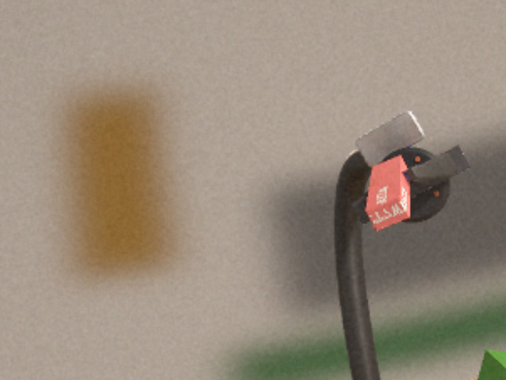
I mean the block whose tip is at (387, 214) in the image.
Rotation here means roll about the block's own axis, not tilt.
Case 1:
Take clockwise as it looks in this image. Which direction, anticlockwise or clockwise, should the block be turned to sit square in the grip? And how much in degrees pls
Anticlockwise, 4.8°
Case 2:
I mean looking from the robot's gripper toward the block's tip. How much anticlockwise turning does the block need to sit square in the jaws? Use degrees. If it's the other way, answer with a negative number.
-4.8
